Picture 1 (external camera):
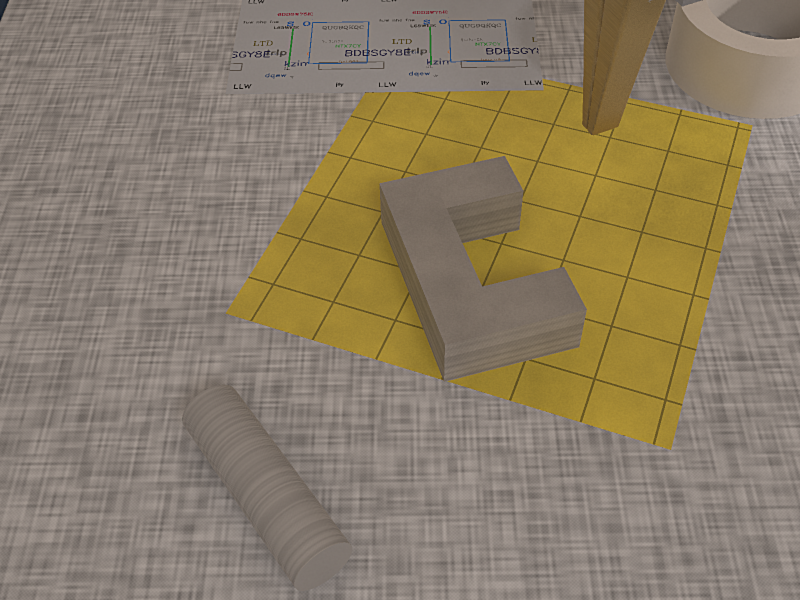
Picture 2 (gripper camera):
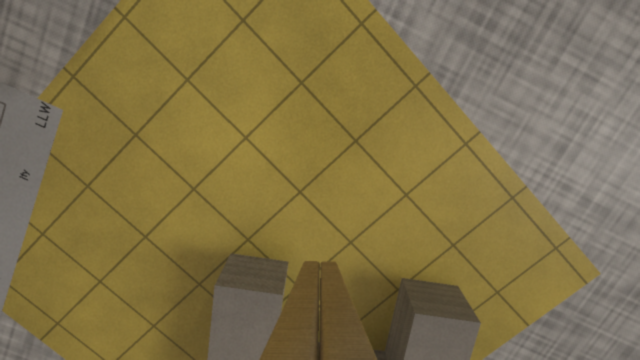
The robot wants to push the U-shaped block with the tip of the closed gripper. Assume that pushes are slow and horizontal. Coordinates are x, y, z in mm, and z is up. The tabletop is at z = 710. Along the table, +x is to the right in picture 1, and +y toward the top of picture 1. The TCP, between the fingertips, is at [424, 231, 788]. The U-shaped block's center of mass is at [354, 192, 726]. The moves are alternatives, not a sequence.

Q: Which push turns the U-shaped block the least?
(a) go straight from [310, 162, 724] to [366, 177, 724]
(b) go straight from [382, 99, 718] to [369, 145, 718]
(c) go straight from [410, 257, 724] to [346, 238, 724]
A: (b)

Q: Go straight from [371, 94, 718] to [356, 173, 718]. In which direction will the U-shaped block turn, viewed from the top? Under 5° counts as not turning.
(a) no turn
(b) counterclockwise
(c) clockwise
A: a

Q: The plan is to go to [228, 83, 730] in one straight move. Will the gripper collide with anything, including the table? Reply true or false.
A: true
